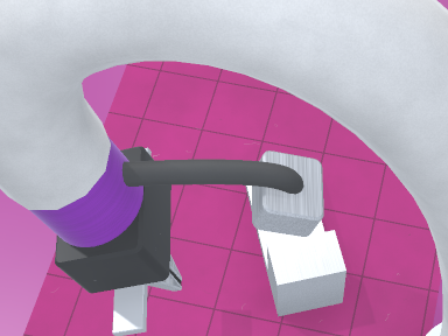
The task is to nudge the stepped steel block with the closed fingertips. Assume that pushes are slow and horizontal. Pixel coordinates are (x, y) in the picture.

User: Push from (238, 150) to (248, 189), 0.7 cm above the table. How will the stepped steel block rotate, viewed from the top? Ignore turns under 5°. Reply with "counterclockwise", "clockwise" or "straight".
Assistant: straight
